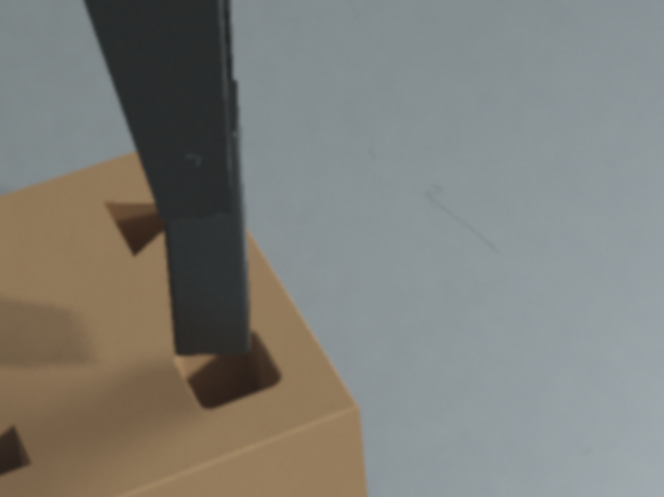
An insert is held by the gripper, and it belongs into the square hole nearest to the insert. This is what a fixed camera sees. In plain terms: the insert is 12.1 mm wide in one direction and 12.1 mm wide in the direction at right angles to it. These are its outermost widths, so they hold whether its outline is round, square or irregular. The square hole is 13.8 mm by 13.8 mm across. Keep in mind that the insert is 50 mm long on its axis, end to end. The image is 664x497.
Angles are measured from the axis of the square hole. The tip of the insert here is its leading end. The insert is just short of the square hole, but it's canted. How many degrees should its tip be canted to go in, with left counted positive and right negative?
-2°

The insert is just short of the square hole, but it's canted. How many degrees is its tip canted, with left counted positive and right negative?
+2°

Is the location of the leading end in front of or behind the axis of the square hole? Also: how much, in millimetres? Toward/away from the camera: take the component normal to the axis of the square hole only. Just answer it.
0 mm

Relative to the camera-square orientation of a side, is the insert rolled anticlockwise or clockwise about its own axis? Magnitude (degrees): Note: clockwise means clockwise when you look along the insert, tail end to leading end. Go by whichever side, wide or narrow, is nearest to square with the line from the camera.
Clockwise, 4 degrees

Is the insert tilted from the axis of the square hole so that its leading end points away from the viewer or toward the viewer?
Away

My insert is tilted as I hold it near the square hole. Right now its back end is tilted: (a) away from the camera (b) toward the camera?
b

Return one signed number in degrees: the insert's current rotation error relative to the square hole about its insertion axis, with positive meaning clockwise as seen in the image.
22

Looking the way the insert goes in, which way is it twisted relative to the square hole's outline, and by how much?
Clockwise, 22°
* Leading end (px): [212, 326]
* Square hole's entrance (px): [228, 368]
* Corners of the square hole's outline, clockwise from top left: [173, 356], [251, 327], [283, 381], [203, 411]
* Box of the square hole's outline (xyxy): [173, 327, 283, 411]
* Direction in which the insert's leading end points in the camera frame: [-0.01, 0.79, 0.61]
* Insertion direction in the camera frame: [0.05, 0.86, 0.51]
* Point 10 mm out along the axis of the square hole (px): [222, 322]
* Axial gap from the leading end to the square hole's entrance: 10 mm
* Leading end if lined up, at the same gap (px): [222, 322]
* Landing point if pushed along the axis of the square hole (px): [218, 372]
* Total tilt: 8 degrees
